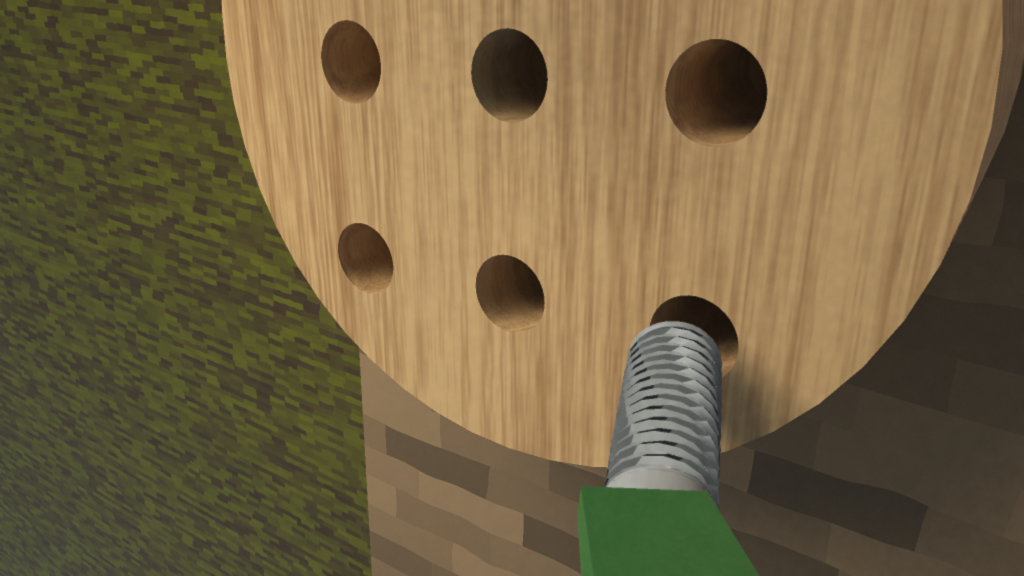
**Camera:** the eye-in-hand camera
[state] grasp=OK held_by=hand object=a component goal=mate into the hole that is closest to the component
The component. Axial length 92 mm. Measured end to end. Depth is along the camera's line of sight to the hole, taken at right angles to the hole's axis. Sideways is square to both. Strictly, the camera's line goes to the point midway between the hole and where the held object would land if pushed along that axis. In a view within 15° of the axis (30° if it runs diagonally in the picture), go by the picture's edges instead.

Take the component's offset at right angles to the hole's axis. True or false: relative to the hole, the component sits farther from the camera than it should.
True

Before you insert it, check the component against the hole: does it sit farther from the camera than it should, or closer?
Farther

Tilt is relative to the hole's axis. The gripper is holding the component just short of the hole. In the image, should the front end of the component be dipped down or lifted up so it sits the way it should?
down

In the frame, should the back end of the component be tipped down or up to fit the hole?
up

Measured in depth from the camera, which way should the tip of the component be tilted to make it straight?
Toward the camera
